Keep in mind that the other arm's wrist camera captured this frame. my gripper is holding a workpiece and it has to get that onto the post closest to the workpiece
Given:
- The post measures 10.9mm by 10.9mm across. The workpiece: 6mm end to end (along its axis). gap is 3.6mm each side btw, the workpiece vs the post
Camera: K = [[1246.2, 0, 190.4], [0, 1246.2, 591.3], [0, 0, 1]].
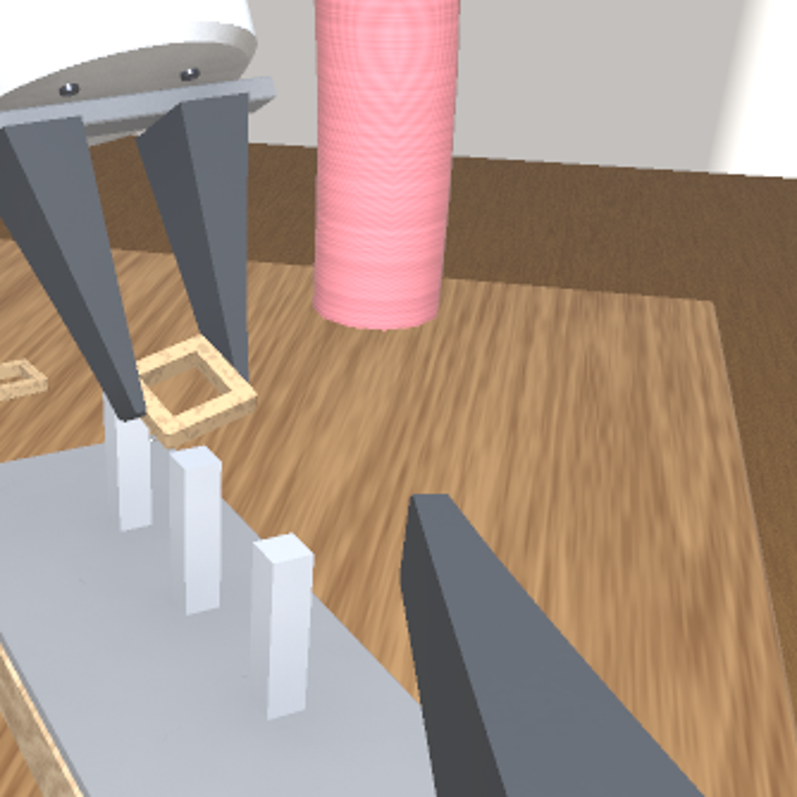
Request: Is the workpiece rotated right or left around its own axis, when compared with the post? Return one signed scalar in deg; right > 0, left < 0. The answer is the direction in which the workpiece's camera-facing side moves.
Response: +8

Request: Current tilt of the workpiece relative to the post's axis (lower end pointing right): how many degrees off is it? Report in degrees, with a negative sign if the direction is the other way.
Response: 0

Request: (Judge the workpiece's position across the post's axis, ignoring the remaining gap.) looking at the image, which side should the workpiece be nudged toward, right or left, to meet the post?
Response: right

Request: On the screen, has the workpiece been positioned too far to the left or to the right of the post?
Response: It has been positioned too far to the left.

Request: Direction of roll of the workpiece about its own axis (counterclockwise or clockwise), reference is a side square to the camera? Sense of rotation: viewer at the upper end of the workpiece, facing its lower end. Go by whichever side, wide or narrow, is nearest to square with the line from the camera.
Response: Counterclockwise

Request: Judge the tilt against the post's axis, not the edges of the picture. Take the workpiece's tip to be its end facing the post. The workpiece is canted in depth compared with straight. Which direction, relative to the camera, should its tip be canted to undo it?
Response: Toward the camera

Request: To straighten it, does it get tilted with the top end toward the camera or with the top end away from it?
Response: Top away

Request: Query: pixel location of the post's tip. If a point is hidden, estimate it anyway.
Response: [194, 457]

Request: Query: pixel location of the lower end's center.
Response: [185, 398]

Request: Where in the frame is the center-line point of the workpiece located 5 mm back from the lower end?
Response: [184, 385]

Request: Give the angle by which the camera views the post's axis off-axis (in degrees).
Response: 63°

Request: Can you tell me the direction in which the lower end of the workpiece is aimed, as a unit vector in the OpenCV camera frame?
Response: [0.00, 0.60, 0.80]

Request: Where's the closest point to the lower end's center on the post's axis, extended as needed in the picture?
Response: [194, 397]

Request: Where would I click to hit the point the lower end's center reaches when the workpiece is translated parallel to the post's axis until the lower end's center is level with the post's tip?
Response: [185, 458]

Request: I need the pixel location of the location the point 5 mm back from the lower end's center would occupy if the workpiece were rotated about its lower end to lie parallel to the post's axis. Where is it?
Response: [184, 381]
